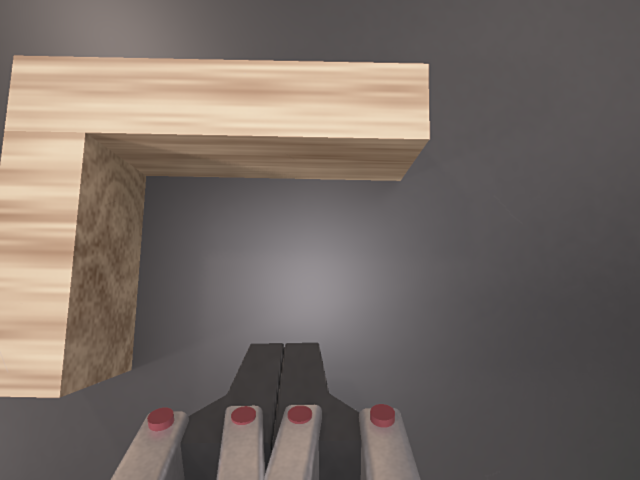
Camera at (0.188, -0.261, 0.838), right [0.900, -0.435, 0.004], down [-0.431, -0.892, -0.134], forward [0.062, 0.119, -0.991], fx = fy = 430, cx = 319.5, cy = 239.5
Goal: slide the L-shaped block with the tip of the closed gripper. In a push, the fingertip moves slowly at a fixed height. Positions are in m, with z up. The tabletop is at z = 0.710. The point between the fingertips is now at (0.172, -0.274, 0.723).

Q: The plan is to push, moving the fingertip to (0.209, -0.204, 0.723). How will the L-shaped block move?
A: It slides, and turns counterclockwise by about 30° (seen from above).
